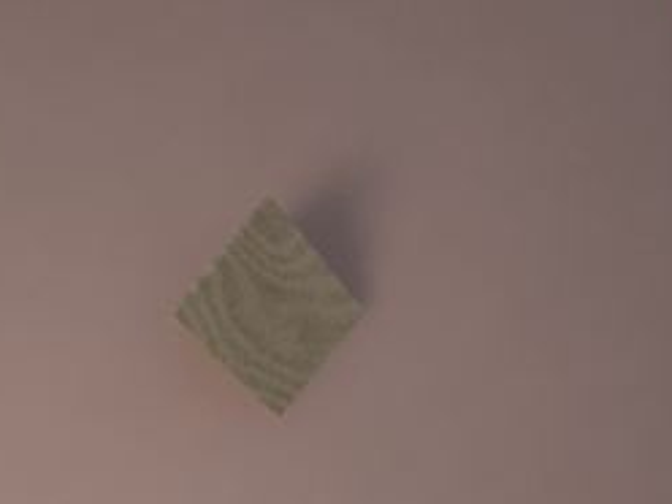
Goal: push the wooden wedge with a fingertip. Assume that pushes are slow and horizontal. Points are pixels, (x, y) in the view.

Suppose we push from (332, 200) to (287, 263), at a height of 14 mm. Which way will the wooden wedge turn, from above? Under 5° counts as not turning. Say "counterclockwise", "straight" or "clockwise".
straight
